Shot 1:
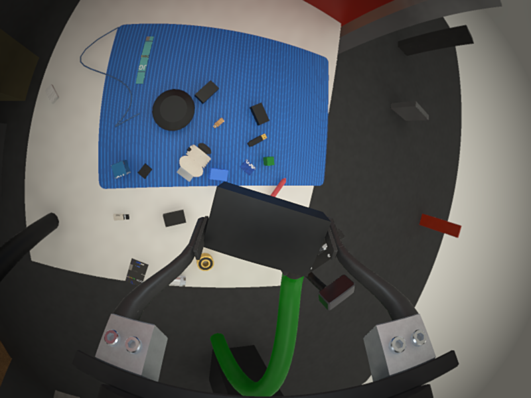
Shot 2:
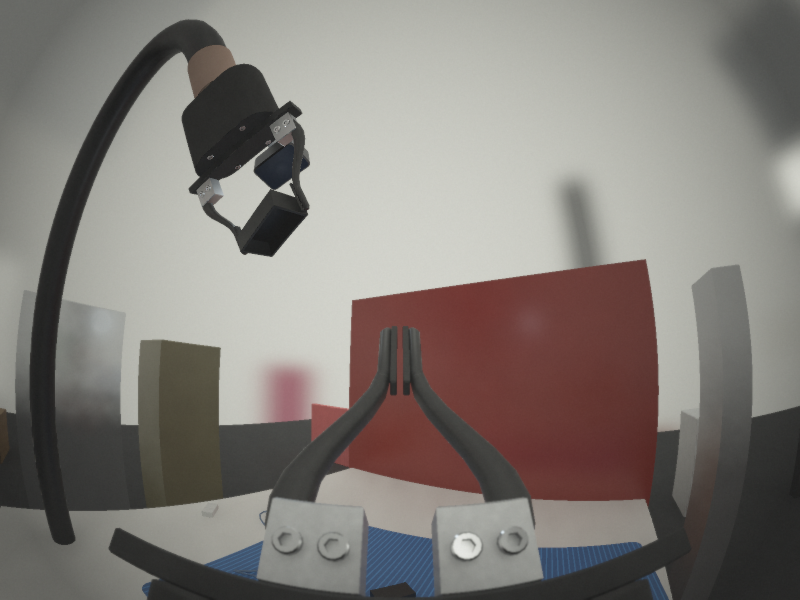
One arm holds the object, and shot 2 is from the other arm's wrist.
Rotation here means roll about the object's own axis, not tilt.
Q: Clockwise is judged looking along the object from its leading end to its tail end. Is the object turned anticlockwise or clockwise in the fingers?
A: anticlockwise

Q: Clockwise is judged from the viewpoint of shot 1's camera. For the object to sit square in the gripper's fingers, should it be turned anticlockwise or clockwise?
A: anticlockwise

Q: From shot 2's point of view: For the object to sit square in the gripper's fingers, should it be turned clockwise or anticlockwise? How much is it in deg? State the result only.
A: clockwise, 17°
